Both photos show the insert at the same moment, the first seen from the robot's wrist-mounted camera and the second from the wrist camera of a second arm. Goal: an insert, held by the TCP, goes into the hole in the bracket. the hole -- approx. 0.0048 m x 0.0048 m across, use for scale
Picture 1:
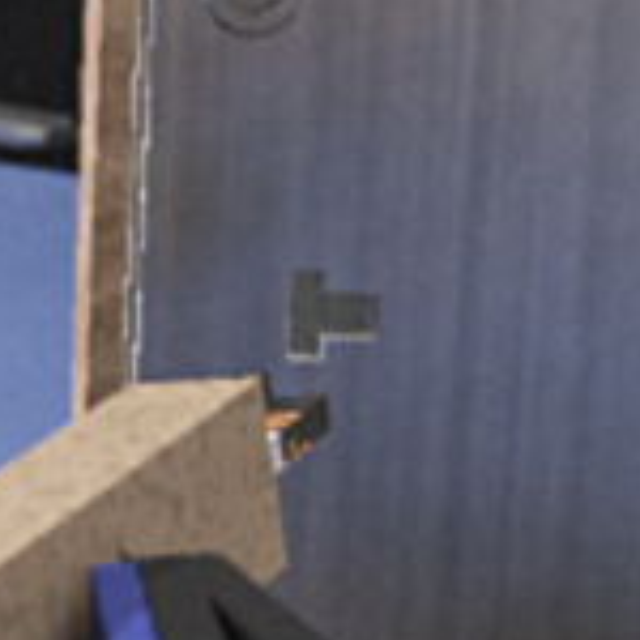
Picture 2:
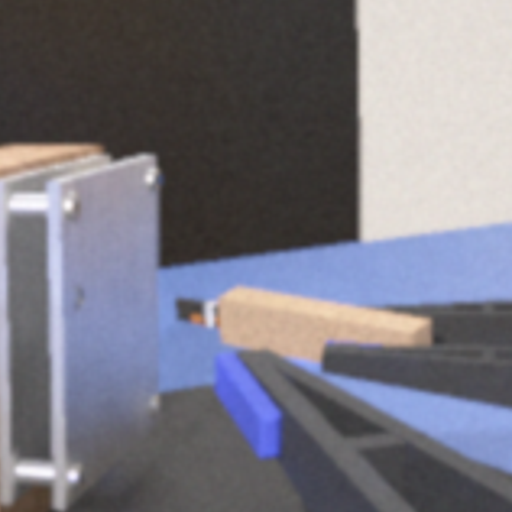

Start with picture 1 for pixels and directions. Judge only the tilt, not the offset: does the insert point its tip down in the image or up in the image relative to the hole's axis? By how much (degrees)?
Up, 1°

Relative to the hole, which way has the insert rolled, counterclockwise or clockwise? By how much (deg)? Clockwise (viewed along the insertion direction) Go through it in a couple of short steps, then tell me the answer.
Across its tip, its midline runs from (283, 371) to (295, 454)
Matched to the hole, that would run from (291, 371) to (287, 454)
So it's rolled about 11° counterclockwise
So: Counterclockwise, 11°

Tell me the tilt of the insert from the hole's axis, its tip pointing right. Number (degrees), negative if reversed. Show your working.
Tip at (289, 412)
30 mm back along its center line: (57, 588)
If it were straight, that would be at (360, 596)
The difference has a component of 297.3 px left
At about 24.02 px/mm, that's 297.3 / 24.02 = 12.4 mm
Its tail end leans asin(12.4 / 30) = 24° that way, so its tip points right
So: +24
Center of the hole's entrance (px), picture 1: (333, 315)
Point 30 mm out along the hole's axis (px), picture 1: (401, 453)
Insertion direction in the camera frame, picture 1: [0.05, -0.26, 0.97]
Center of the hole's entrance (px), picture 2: (80, 296)
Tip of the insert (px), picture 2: (182, 305)
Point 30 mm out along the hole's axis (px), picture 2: (224, 303)
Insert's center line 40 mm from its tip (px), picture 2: (356, 338)
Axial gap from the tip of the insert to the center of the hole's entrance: 22.7 mm
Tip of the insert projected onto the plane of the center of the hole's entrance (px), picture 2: (72, 300)
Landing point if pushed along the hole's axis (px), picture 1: (251, 313)

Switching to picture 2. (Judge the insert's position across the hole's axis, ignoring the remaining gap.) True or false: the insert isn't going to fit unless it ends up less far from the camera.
False
